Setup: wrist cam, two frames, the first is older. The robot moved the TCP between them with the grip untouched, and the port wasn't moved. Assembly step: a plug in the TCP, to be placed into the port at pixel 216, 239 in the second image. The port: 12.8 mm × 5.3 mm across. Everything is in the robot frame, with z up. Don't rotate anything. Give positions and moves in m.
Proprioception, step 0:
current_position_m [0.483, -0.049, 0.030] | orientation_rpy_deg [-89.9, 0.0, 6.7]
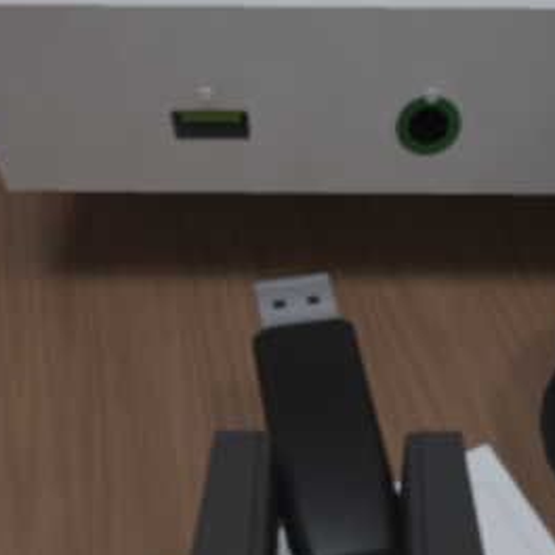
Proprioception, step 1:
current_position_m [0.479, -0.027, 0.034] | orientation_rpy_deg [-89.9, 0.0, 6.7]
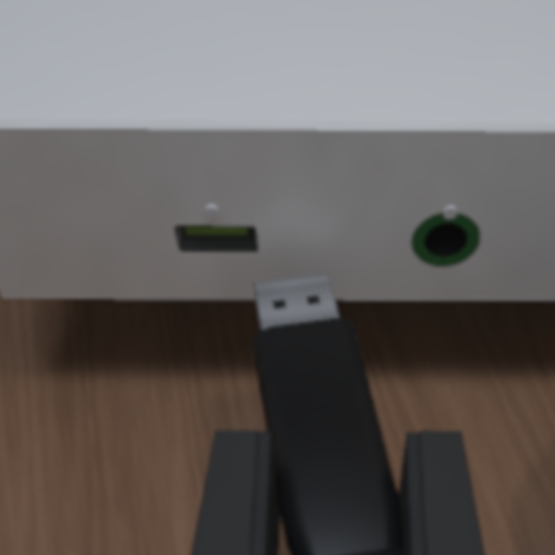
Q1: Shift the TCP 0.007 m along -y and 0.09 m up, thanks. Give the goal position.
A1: [0.479, -0.034, 0.124]

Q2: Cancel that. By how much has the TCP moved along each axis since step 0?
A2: [-0.004, 0.022, 0.004]
